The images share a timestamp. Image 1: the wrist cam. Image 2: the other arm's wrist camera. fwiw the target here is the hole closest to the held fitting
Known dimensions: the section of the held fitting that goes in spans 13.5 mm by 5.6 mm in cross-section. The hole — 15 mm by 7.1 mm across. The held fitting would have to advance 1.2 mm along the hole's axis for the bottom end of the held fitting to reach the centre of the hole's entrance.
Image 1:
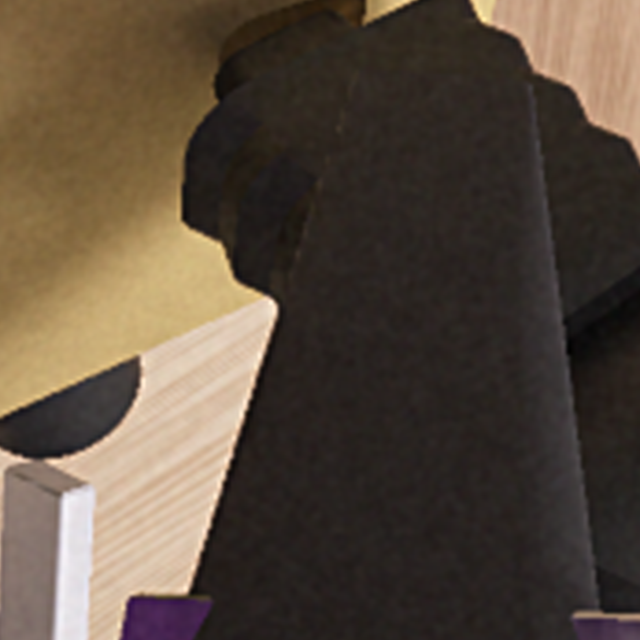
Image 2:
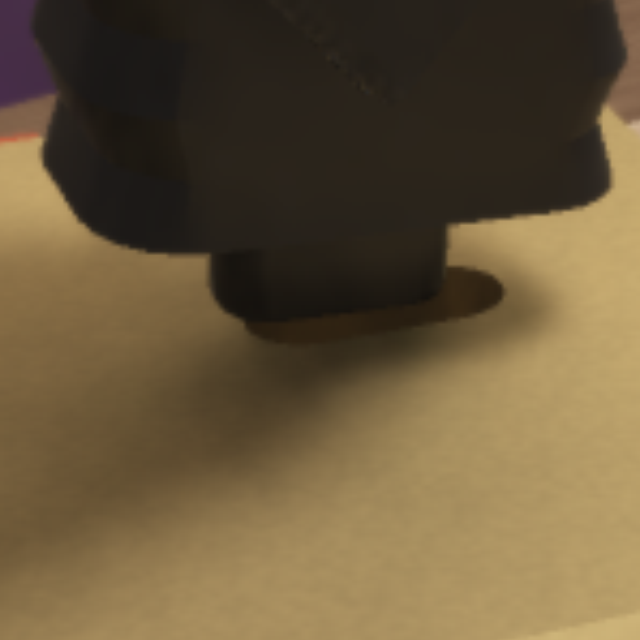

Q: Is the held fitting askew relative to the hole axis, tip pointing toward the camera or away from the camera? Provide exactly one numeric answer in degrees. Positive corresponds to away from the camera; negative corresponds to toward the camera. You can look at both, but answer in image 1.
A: -6

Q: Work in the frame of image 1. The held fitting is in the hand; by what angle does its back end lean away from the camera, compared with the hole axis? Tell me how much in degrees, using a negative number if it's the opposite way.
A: 6

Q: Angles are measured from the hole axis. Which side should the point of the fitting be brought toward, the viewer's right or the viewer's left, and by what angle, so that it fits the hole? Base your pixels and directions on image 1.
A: The viewer's right, 2°

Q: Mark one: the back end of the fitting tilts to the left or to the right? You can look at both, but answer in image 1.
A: right

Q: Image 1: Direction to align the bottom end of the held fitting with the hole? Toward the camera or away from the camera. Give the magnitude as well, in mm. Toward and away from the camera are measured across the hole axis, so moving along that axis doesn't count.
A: 1.5 mm away

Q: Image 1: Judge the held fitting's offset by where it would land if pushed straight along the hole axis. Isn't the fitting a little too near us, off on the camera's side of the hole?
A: Yes

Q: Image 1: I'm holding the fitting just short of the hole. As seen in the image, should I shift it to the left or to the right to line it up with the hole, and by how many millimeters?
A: To the right, 2.1 mm

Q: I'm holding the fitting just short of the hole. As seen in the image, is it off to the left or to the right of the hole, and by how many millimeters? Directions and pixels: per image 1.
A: To the left, 2.1 mm

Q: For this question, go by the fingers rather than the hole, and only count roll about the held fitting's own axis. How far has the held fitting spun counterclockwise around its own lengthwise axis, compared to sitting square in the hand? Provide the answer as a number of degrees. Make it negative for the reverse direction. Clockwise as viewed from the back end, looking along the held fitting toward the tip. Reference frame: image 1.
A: -4

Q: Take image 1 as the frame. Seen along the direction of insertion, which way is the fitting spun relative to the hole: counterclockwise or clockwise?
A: It's spun counterclockwise.

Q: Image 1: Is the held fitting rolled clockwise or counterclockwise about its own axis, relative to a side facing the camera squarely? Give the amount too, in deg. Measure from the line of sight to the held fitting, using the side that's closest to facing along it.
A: 32° clockwise
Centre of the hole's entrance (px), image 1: (294, 34)
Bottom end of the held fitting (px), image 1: (276, 52)
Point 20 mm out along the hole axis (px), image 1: (436, 184)
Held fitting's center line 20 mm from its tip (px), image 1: (433, 208)
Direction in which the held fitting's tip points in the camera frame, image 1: [-0.69, -0.63, 0.36]
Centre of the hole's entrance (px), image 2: (375, 304)
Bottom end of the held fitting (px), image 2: (329, 291)
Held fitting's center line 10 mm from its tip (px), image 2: (332, 111)
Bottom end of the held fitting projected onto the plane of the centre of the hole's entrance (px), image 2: (331, 312)
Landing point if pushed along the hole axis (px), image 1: (268, 43)
